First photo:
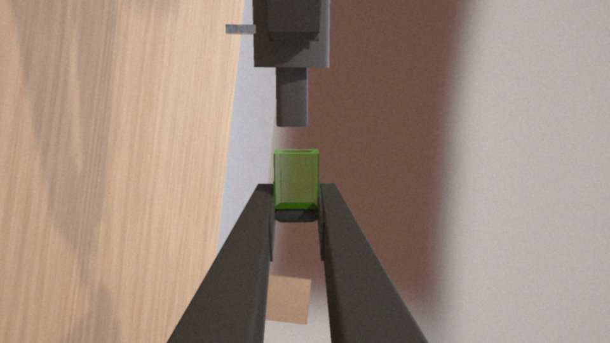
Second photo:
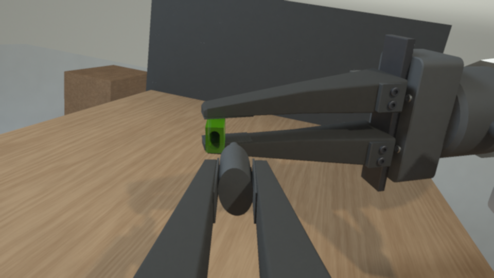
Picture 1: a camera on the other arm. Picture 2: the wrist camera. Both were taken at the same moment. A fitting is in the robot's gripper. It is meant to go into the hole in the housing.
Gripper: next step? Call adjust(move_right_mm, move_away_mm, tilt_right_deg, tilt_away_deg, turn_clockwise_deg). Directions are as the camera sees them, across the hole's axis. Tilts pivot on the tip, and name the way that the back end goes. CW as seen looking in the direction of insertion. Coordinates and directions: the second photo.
adjust(-10.8, -0.4, -1, 0, 7)
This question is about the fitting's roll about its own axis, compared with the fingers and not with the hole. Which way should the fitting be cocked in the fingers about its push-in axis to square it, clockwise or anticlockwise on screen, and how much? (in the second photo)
clockwise, 6.7°
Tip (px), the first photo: [292, 126]
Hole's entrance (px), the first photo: [296, 151]
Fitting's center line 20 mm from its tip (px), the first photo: [291, 59]
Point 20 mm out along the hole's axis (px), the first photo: [296, 90]
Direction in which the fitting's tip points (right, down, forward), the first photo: [0.00, 0.98, 0.22]
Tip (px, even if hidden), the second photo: [234, 150]
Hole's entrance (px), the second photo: [214, 140]
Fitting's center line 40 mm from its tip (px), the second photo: [235, 191]
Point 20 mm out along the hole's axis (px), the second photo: [211, 156]
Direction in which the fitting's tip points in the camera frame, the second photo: [-0.05, -0.38, 0.92]
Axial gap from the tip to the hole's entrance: 9.5 mm
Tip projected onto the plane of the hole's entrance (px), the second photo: [234, 143]
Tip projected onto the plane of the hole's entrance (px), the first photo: [292, 156]
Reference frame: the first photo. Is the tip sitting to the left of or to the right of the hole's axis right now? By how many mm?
Left, 1.3 mm
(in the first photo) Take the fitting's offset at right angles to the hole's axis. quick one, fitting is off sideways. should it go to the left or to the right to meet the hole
to the right
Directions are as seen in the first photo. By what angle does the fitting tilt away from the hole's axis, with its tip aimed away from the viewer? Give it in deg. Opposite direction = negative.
1.5
